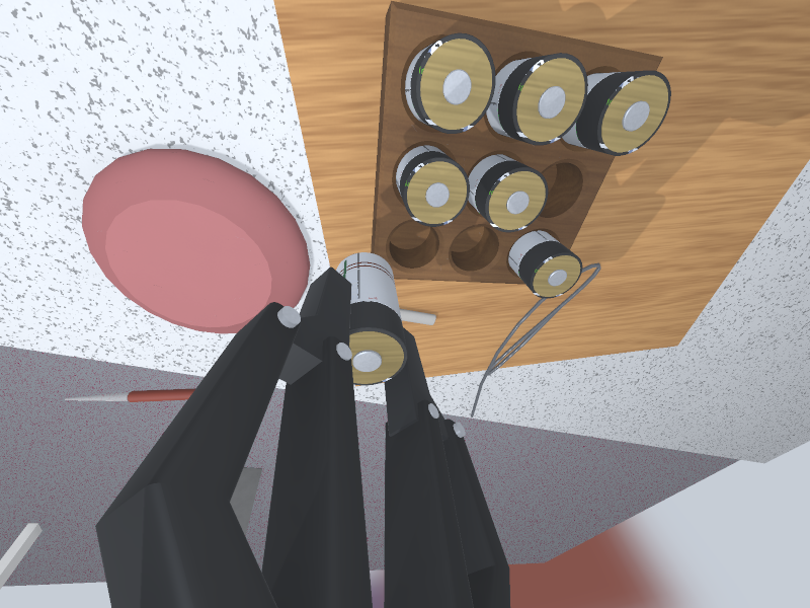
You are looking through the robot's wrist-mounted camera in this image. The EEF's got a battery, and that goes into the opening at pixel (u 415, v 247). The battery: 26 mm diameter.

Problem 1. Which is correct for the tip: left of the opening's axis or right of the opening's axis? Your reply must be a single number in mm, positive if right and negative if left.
-26.6

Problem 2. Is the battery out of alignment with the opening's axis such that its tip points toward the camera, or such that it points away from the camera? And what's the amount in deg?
0°

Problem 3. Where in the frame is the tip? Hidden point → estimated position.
[364, 278]

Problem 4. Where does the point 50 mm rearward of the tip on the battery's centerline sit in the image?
[367, 359]

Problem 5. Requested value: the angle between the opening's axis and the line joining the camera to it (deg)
27°

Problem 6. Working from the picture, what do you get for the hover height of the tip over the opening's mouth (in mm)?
22.1 mm

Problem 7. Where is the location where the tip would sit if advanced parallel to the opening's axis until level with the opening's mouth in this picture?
[363, 255]

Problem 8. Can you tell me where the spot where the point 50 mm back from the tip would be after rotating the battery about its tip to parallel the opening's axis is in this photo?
[367, 359]
